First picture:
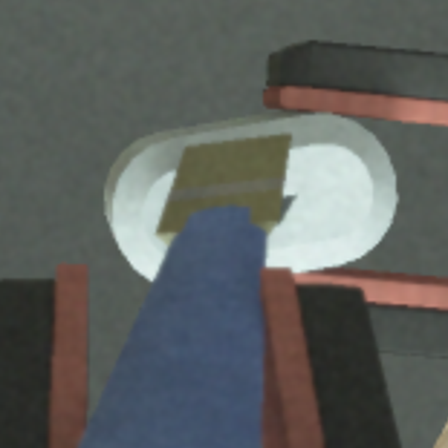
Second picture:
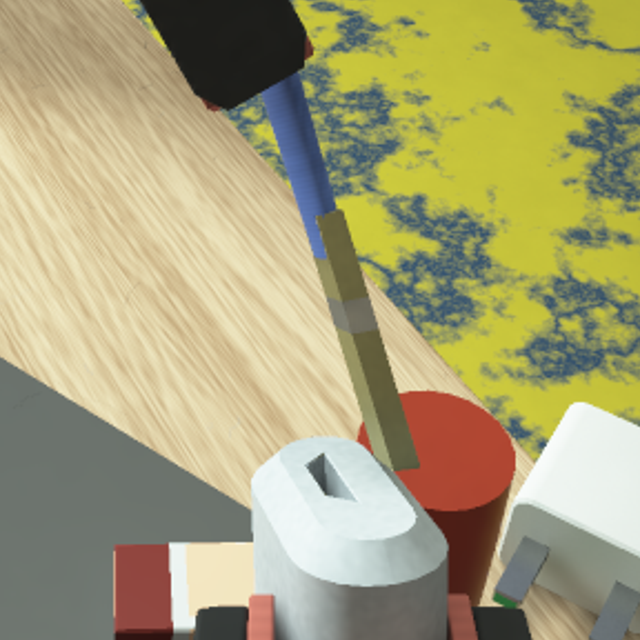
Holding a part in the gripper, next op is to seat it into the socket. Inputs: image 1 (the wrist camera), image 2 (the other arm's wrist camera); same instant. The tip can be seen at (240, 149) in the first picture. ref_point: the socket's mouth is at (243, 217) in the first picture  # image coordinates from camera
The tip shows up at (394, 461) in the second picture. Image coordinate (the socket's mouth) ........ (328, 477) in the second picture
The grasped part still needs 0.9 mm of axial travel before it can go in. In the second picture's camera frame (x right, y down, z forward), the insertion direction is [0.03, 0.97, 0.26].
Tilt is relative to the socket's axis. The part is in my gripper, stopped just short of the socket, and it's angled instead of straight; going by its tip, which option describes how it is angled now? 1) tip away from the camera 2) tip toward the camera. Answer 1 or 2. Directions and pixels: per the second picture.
2

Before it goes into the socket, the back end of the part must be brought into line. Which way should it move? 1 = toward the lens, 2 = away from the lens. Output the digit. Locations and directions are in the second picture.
1

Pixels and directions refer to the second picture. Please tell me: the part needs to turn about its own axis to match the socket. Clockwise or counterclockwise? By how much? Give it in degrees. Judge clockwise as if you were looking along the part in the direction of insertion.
Counterclockwise, 0.8 deg

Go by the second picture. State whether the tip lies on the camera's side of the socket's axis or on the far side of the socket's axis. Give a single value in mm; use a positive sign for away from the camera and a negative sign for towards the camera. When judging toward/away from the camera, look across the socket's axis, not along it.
0.8

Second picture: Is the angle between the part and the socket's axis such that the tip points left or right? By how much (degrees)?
Right, 16.2 deg

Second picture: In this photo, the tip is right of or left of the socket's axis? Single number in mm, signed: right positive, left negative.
4.6
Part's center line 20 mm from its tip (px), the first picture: (215, 250)
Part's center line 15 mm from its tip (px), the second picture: (332, 256)
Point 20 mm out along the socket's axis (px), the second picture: (324, 199)
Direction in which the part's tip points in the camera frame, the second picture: [0.29, 0.95, 0.08]
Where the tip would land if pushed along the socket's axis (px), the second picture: (394, 473)
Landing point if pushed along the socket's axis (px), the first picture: (239, 149)
